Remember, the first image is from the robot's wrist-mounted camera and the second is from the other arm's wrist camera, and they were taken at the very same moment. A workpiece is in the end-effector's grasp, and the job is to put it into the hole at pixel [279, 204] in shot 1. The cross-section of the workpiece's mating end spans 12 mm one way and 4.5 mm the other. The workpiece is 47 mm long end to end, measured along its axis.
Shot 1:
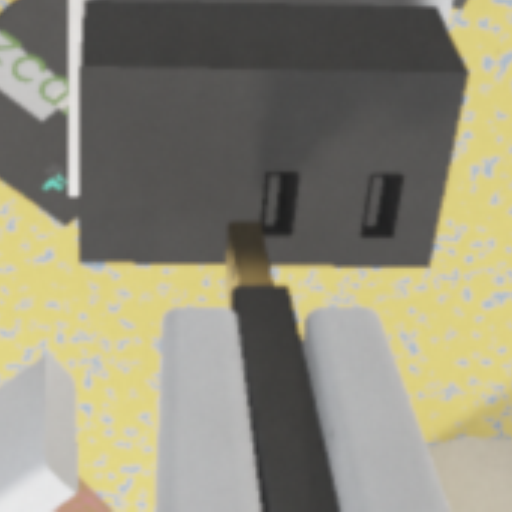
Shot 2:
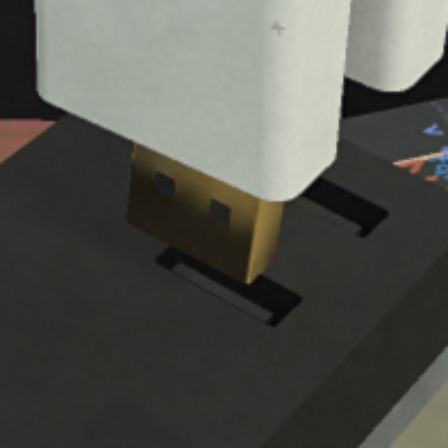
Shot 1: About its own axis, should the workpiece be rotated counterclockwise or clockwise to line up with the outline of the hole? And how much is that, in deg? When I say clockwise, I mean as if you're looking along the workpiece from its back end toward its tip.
clockwise, 1°

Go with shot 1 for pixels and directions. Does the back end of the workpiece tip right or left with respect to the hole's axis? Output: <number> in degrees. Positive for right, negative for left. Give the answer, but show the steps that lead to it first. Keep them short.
Tip at (242, 252)
30 mm back along its center line: (283, 471)
If it were straight, that would be at (271, 474)
The difference has a component of 11.4 px right
At about 9.02 px/mm, that's 11.4 / 9.02 = 1.3 mm
Its back end leans asin(1.3 / 30) = 2° that way, so its tip points left
Answer: 2

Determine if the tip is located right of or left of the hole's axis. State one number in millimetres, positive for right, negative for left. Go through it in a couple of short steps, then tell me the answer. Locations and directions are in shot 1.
Tip at (242, 252), hole at (279, 204)
Gap along the axis ≈ 8.4 mm
Pushed straight in, it lands at (235, 205)
Its miss has a component of 43.0 px left
Scale that way ≈ 6.86 px/mm
Offset = 43.0 / 6.86 = 6.3 mm
Answer: -6.3

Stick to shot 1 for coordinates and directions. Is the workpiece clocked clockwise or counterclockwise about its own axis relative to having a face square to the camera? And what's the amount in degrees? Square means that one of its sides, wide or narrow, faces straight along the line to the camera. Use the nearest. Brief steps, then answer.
Across its tip, its midline runs from (226, 253) to (258, 252)
Square to the camera, that would run from (226, 255) to (258, 250)
So it's rolled about 10° clockwise
Answer: clockwise, 10°

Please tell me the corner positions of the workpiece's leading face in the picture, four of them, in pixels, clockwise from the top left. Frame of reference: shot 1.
(227, 220), (260, 219), (256, 283), (224, 284)

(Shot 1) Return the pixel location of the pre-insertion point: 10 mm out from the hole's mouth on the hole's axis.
(289, 261)

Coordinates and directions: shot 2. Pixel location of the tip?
(199, 241)

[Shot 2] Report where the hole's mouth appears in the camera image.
(228, 279)

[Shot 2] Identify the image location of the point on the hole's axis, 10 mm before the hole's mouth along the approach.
(240, 187)

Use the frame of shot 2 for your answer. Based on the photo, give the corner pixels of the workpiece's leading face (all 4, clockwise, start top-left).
(124, 223), (154, 198), (276, 260), (247, 287)

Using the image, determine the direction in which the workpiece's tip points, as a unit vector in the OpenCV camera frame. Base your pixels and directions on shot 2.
[-0.07, 0.89, 0.44]

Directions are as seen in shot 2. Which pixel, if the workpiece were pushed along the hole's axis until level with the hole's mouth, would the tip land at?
(189, 319)

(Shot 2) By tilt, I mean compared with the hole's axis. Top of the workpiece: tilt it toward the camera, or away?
Toward
